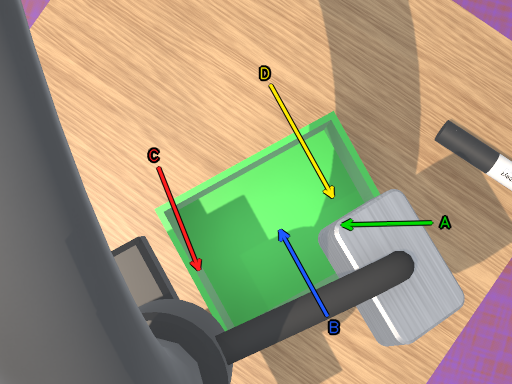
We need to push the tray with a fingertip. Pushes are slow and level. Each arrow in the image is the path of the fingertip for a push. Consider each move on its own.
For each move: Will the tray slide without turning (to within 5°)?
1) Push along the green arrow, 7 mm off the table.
Yes.
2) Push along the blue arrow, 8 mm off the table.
Yes.
